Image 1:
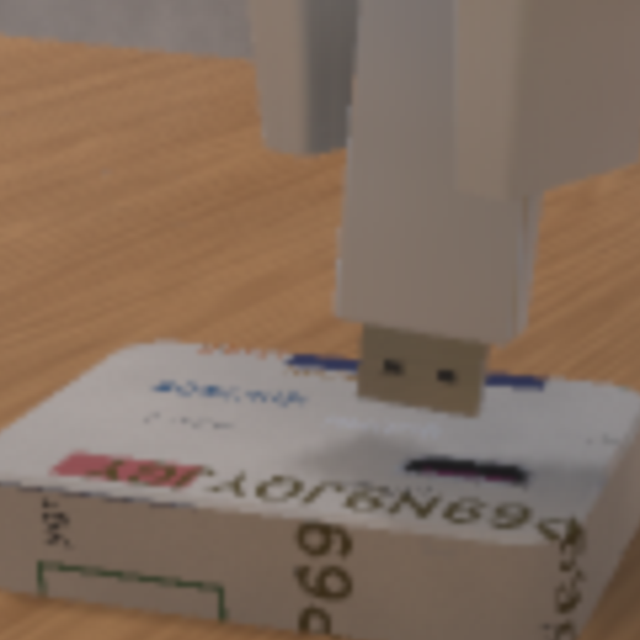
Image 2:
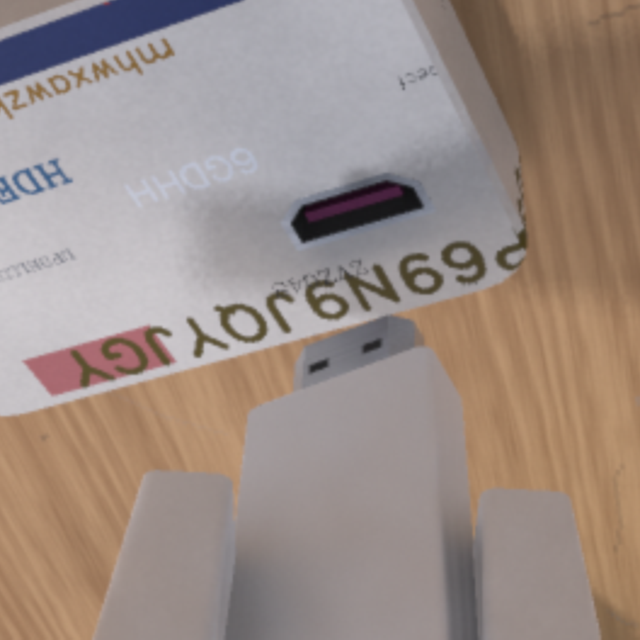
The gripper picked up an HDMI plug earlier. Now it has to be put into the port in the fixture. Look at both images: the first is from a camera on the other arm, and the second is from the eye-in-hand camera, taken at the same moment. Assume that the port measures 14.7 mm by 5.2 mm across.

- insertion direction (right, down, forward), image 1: [0.01, 0.89, 0.45]
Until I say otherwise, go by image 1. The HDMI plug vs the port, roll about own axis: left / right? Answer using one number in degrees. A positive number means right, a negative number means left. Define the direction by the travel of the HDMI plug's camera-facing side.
3
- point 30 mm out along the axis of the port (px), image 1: (468, 220)
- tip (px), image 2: (355, 344)
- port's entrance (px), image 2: (353, 209)
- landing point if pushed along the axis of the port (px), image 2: (359, 269)
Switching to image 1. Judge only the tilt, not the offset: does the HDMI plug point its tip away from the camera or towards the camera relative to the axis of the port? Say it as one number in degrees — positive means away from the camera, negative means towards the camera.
-5
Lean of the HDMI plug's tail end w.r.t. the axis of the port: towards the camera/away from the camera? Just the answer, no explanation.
away
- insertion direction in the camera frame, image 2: [0.05, -0.58, 0.82]
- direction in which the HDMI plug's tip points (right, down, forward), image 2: [0.02, -0.46, 0.89]
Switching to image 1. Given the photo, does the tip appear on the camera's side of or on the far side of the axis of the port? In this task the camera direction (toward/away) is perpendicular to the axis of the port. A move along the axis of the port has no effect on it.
camera's side
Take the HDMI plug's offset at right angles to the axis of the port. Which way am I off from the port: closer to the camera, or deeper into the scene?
Closer to the camera.
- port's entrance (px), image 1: (468, 469)
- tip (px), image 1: (421, 404)
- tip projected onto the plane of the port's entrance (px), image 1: (422, 494)
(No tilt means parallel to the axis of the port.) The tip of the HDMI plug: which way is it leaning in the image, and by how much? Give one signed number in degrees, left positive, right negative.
6°
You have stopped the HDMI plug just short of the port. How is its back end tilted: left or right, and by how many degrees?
Right, 6°
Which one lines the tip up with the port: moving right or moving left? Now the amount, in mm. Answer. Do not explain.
5.4 mm right
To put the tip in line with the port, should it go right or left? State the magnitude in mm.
5.4 mm right
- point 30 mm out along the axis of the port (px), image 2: (339, 436)
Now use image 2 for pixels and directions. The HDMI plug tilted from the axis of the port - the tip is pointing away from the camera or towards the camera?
away
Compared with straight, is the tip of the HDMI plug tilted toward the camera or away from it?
The tip is tilted 8° away from the camera.
